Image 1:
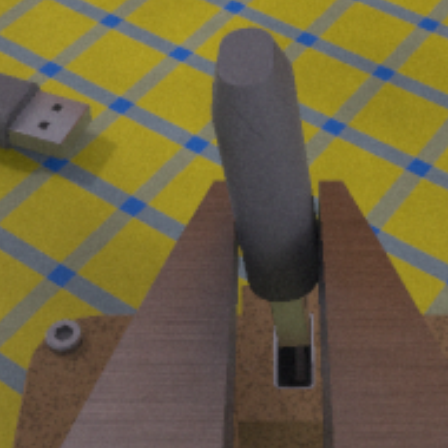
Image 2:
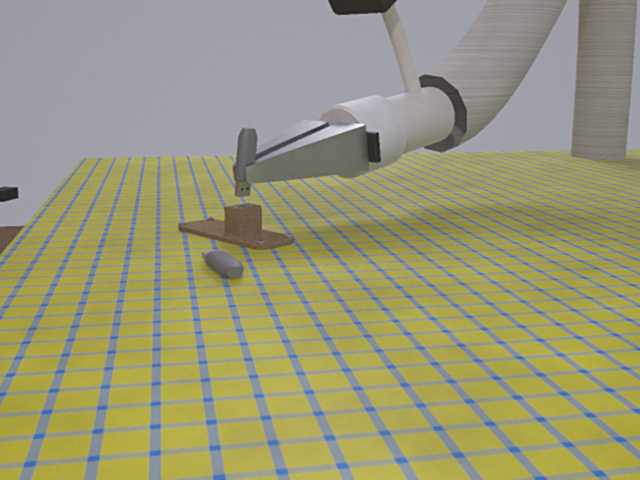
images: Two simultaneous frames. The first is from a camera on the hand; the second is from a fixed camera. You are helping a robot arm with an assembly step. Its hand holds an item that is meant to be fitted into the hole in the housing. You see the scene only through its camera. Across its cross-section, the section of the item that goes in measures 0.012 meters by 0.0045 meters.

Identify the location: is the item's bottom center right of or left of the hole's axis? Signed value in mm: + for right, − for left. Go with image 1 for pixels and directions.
-0.1
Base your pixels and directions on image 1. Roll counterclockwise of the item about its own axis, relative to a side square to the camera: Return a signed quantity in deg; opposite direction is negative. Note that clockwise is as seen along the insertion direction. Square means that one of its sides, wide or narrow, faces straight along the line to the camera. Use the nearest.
-8
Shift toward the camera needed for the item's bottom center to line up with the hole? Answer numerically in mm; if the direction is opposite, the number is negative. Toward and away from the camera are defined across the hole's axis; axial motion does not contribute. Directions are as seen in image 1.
0.7
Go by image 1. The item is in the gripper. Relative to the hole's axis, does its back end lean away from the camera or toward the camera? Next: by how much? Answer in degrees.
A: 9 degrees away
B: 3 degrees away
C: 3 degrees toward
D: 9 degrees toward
C
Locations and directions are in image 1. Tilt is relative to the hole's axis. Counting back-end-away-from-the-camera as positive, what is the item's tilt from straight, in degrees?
-3 degrees
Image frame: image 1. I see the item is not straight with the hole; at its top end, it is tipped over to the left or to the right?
It is tipped to the left.
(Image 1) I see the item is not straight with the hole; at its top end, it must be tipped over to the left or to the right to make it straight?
It must be tipped to the right.
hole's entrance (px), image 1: (294, 349)
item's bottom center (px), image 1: (293, 310)
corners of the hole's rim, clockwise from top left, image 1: (276, 313), (310, 313), (312, 387), (276, 386)
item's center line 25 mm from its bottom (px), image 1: (272, 196)
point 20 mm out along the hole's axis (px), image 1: (295, 259)
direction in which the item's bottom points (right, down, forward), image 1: [0.12, 0.78, 0.61]
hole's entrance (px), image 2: (243, 206)
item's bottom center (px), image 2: (242, 195)
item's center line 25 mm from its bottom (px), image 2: (245, 162)
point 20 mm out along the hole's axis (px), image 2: (242, 179)
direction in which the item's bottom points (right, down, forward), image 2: [-0.12, 0.96, 0.27]
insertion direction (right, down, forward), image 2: [-0.01, 0.98, 0.22]
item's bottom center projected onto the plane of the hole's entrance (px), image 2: (242, 206)
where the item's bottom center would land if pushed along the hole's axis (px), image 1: (293, 345)
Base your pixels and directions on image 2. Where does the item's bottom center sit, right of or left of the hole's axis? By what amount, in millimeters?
0.5 mm left
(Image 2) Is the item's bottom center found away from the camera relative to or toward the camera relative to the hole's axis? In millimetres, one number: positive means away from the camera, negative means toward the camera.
-0.5
